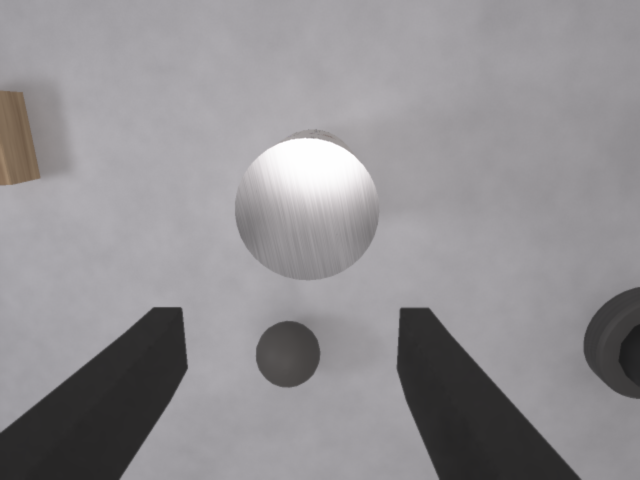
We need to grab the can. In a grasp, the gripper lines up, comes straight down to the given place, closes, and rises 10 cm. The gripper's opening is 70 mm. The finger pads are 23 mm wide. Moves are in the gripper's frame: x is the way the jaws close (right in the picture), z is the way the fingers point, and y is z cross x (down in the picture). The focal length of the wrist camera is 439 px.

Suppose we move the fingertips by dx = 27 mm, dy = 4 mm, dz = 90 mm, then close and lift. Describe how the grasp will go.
A finger hits the can on the way in.

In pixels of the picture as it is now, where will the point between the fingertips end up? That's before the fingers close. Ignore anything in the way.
(353, 262)

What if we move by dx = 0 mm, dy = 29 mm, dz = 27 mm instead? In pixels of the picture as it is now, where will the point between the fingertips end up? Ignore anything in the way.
(297, 370)

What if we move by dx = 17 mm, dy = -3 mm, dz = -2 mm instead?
(343, 334)

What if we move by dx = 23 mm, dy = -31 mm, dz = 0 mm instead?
(364, 247)

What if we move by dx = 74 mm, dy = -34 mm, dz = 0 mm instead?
(530, 241)
